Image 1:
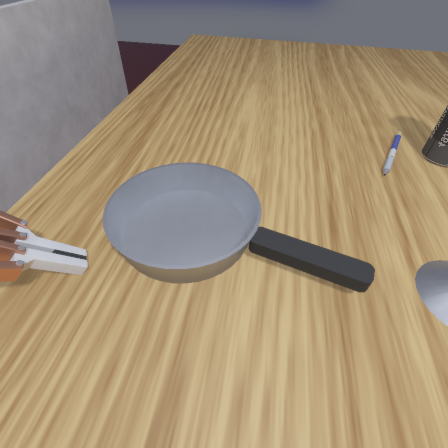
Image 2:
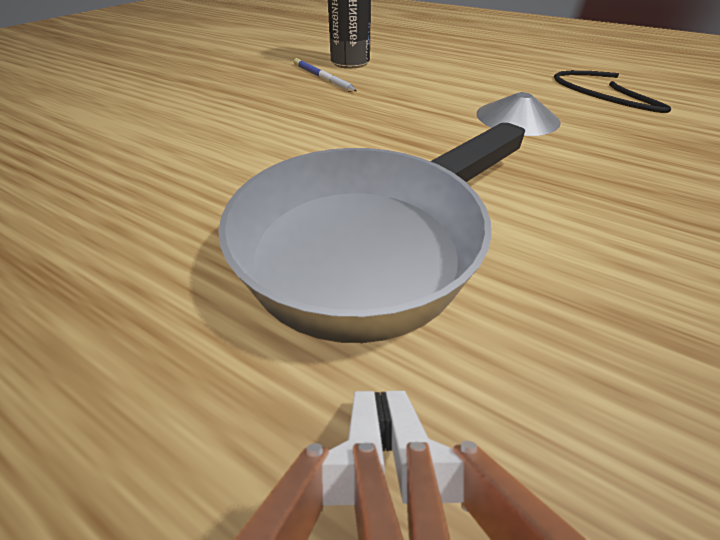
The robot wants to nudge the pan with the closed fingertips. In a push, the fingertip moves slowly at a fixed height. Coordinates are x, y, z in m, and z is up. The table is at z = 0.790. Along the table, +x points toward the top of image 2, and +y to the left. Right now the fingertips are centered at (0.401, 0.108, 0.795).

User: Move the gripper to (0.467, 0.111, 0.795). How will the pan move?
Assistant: It slides along with almost no turn.

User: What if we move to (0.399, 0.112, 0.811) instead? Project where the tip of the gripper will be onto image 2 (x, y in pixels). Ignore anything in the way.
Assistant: (371, 391)

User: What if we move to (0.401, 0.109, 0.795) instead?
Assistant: (378, 404)

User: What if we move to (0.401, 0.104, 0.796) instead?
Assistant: (391, 403)
